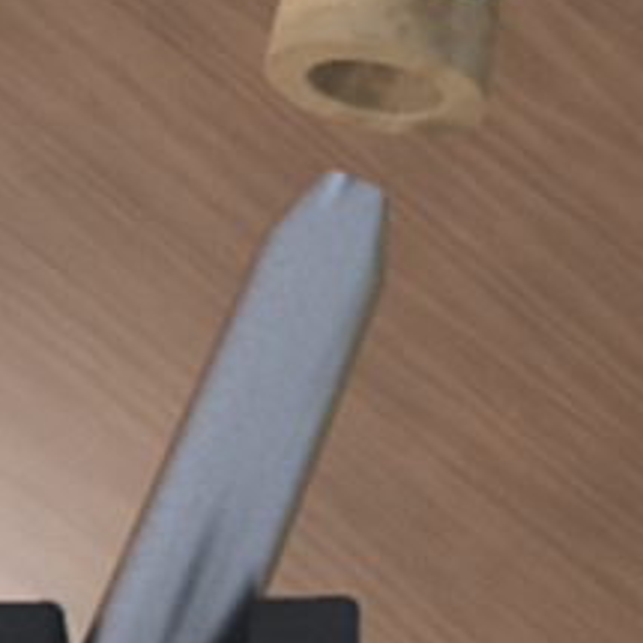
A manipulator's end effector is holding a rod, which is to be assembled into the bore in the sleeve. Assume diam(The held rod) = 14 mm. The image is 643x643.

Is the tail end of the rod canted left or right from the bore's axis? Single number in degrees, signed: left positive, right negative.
+11
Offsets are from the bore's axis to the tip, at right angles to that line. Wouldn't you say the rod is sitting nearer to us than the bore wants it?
Yes
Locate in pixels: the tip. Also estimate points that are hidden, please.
[353, 188]
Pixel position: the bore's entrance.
[375, 91]
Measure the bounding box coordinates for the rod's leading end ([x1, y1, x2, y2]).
[317, 170, 389, 205]
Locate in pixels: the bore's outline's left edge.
[307, 77]
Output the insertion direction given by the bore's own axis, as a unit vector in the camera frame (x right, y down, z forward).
[0.17, -0.91, 0.39]
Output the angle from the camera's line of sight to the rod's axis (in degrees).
74
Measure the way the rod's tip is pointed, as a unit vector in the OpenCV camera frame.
[0.35, -0.86, 0.38]
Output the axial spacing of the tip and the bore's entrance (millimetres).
12.0
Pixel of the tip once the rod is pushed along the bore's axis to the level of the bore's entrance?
[373, 84]
